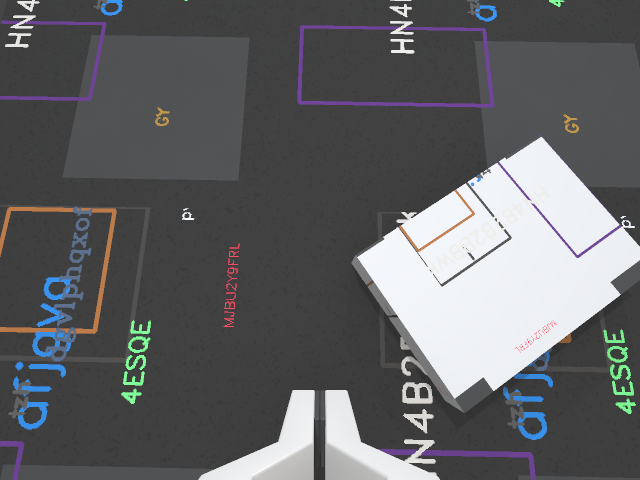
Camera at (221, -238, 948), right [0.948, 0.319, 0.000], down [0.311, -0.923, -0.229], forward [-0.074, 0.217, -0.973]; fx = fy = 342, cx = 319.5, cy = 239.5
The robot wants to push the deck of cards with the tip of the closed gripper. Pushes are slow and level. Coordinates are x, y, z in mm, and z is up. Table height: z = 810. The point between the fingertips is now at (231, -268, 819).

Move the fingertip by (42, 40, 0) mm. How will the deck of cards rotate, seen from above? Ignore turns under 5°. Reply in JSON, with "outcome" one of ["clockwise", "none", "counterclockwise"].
{"outcome": "counterclockwise"}

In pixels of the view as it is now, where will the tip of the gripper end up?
(466, 338)

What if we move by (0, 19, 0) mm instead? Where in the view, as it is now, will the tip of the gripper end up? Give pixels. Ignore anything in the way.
(337, 356)

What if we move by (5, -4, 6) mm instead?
(330, 434)
